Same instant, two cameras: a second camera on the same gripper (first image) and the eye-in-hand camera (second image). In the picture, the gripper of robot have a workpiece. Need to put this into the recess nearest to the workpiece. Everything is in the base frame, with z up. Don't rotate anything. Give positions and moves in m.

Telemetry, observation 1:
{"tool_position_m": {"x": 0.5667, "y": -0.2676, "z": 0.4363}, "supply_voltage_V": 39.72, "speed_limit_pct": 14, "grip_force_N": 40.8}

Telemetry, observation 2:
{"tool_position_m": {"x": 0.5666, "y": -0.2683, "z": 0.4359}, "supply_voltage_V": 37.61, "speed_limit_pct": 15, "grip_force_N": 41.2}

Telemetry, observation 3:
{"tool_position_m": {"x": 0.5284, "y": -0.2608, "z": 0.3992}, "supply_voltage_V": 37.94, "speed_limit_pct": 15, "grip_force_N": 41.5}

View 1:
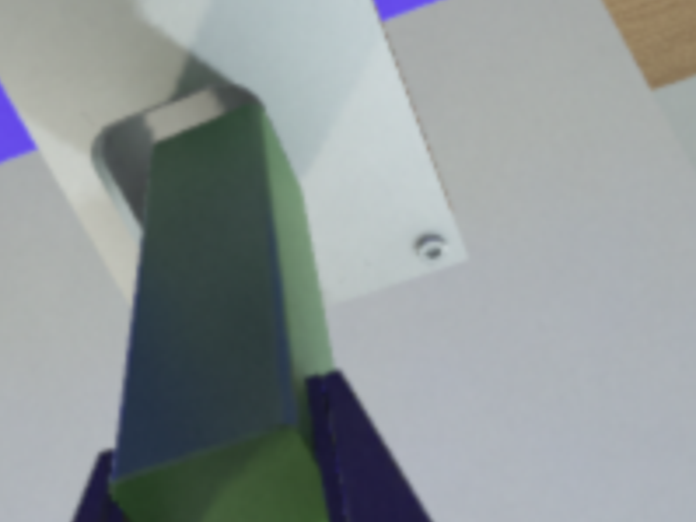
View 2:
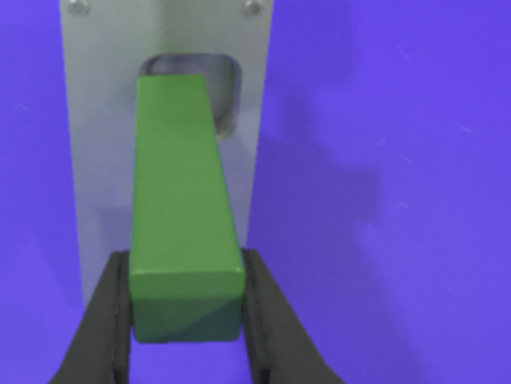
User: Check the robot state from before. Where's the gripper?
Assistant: {"x": 0.5284, "y": -0.2608, "z": 0.3992}

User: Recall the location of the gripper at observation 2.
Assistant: {"x": 0.5666, "y": -0.2683, "z": 0.4359}

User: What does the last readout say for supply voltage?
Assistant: 37.94 V
